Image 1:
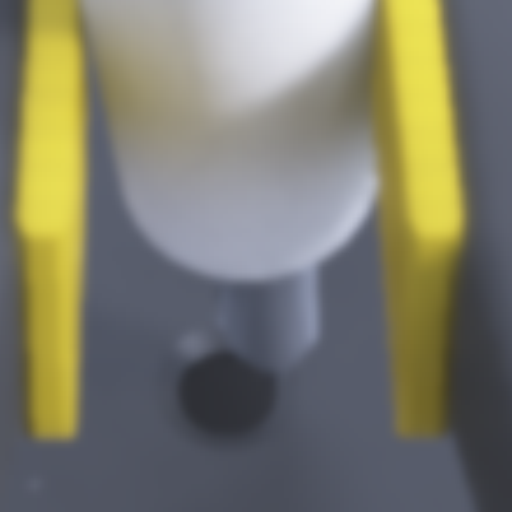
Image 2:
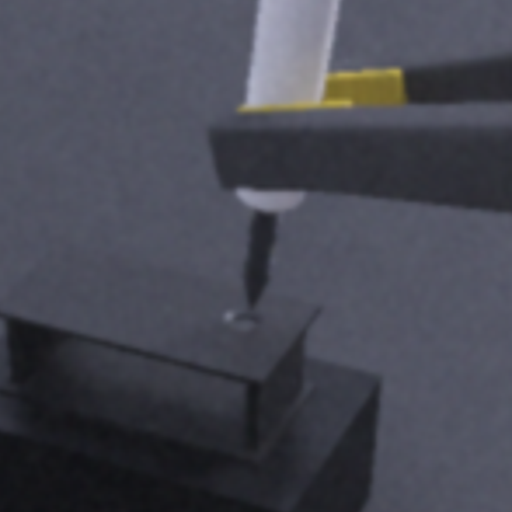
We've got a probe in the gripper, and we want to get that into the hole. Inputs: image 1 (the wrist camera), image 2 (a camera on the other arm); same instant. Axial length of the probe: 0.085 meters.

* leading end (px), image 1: x=277, y=374
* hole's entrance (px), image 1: x=227, y=386
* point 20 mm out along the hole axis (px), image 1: x=231, y=208
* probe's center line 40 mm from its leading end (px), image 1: x=240, y=91
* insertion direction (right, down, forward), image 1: [0.00, 0.60, 0.80]
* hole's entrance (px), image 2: x=243, y=320
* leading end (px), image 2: x=251, y=309
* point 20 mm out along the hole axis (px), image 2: x=245, y=237
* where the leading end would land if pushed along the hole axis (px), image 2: x=251, y=313
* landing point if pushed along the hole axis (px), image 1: x=277, y=383
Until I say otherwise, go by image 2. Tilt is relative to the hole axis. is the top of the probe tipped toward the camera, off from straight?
yes
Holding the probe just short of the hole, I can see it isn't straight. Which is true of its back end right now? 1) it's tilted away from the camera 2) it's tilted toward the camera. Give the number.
2
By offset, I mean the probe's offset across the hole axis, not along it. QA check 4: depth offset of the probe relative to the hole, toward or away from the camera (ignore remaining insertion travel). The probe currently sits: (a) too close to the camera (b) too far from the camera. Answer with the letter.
b
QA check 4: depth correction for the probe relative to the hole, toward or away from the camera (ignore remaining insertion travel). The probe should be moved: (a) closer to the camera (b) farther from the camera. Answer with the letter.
a
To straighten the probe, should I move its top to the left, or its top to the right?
Top to the left
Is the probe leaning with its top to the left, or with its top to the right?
Top to the right
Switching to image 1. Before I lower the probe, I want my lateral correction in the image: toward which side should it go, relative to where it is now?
The left.
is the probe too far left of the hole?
no
